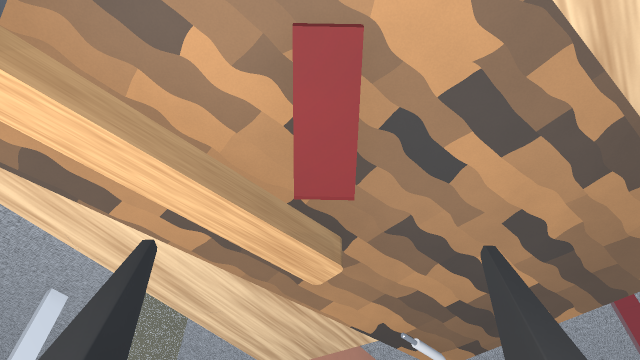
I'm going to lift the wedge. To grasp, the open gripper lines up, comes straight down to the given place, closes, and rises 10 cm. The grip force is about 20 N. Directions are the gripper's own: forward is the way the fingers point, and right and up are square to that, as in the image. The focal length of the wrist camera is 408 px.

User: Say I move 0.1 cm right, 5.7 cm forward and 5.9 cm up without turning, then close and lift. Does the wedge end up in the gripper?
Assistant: No.

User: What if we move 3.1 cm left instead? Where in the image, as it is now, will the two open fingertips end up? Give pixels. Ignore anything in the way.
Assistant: (63, 242) and (389, 247)

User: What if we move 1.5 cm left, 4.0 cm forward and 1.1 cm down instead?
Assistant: (156, 186) and (412, 190)

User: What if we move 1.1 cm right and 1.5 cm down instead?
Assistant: (196, 270) and (500, 275)

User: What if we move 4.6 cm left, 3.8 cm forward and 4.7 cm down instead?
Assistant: (109, 240) and (336, 244)

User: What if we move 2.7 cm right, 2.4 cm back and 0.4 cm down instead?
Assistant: (223, 316) and (588, 322)

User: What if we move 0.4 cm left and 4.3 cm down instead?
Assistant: (172, 310) and (441, 315)

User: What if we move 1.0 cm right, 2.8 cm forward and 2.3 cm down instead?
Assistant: (213, 226) and (471, 231)

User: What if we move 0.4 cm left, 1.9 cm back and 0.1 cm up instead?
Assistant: (120, 292) and (485, 299)
